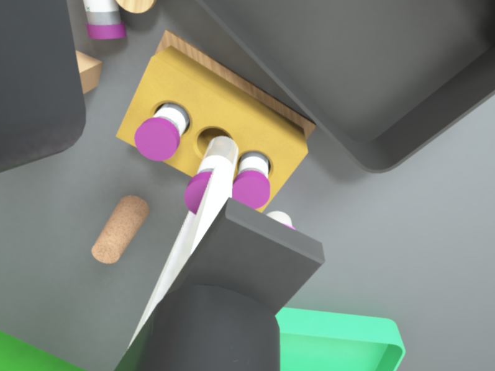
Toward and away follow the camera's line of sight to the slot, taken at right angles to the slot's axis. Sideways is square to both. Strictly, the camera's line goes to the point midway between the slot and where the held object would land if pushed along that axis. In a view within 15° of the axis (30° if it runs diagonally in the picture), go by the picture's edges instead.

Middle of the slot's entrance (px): [213, 145]
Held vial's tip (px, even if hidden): [223, 149]
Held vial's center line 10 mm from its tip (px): [221, 156]
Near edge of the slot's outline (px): [219, 130]
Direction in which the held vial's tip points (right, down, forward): [0.01, -0.50, 0.87]
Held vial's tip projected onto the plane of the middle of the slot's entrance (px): [224, 145]

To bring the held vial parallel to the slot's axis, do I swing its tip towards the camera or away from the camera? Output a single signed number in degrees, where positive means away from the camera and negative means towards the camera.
0

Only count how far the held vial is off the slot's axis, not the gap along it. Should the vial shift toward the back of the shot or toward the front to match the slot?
Toward the back

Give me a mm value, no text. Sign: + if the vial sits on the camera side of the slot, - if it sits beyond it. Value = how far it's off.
2.7

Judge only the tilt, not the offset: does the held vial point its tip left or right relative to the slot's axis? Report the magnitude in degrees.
0°

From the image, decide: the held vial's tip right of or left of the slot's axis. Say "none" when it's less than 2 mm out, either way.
Right
